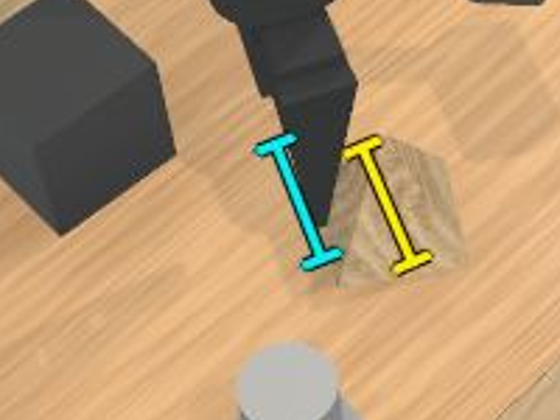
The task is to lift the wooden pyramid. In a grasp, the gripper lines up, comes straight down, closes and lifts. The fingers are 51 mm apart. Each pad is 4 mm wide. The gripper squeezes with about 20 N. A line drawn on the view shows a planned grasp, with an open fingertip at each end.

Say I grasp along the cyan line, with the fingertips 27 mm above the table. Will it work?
No.
